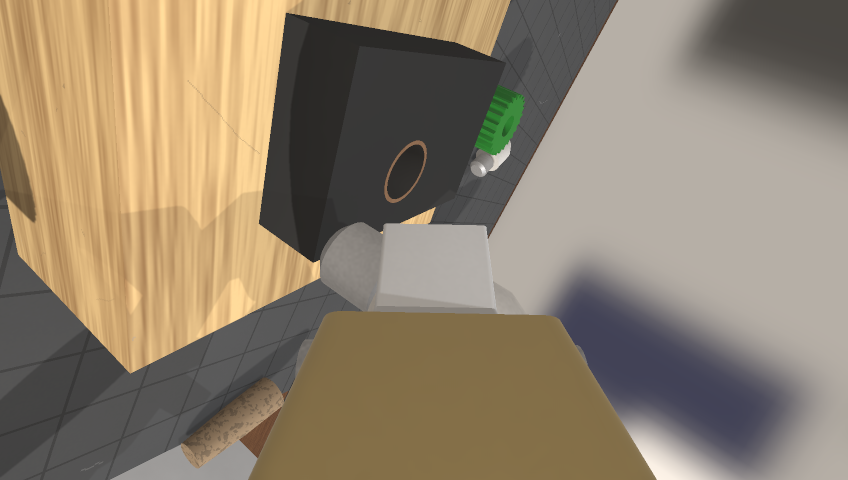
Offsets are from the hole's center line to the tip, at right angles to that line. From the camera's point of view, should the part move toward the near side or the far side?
Toward the far side.

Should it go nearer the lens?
No

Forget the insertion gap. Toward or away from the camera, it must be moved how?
Away from the camera

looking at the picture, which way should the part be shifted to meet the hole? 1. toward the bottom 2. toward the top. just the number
2
